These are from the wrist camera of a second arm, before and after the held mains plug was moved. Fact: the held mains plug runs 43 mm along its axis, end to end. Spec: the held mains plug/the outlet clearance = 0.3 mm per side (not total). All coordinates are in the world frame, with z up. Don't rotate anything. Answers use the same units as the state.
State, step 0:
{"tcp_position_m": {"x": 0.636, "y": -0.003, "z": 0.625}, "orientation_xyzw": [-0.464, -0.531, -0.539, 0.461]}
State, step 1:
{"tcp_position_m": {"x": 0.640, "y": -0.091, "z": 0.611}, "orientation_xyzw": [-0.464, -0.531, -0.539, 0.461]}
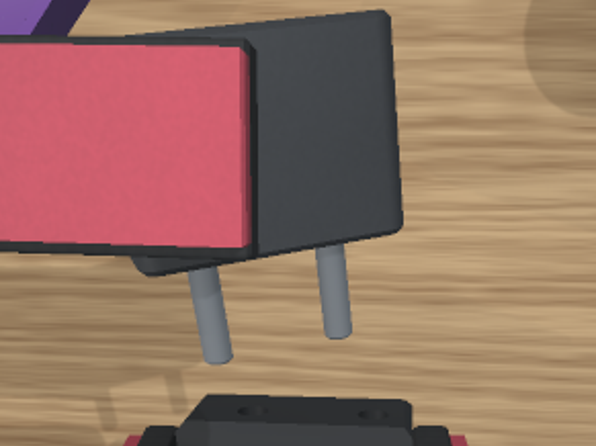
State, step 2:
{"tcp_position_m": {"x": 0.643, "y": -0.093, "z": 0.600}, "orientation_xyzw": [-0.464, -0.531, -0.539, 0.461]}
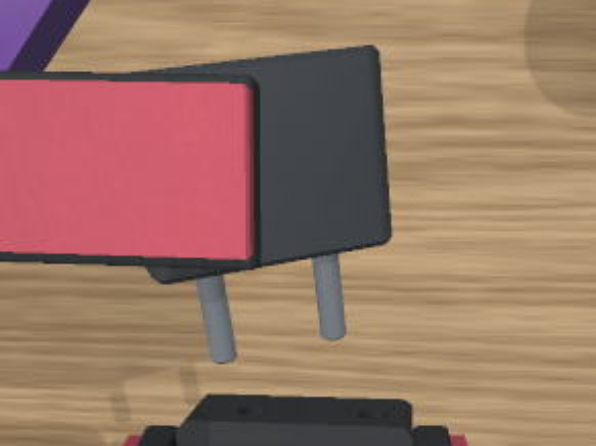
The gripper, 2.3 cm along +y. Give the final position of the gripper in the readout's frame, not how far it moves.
{"x": 0.643, "y": -0.070, "z": 0.600}

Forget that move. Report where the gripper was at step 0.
{"x": 0.636, "y": -0.003, "z": 0.625}
